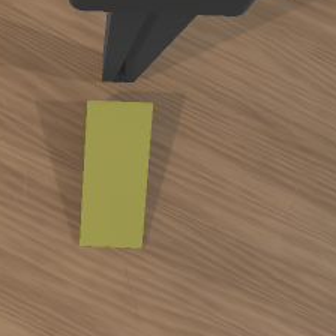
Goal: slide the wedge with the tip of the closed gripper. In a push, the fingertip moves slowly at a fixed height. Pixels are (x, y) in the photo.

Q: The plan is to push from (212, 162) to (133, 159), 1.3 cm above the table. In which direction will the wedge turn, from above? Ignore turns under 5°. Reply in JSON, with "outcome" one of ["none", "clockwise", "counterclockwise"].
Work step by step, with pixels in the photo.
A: In the photo, it goes mostly left.
The center of mass is at (114, 159).
The push's line passes through the center of mass.
Pushing left, through the center of mass, slides it with almost no turn.
Answer: {"outcome": "none"}
